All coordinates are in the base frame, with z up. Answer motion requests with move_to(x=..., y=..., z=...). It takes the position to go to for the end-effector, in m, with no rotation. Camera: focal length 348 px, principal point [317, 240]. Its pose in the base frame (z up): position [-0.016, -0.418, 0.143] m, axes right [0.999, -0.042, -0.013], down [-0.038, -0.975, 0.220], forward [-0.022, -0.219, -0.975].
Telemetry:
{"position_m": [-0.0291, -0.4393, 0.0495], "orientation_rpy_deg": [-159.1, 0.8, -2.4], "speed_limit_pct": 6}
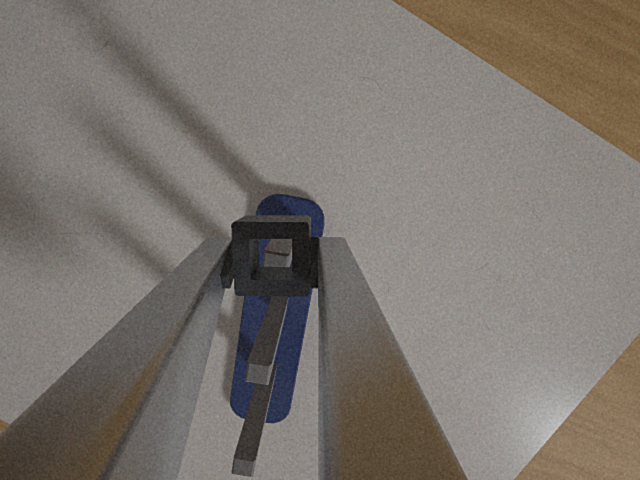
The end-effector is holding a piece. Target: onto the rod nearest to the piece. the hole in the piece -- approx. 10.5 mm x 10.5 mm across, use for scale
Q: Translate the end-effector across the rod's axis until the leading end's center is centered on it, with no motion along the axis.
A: move_to(x=-0.0313, y=-0.4462, z=0.0495)

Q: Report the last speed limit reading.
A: 6%
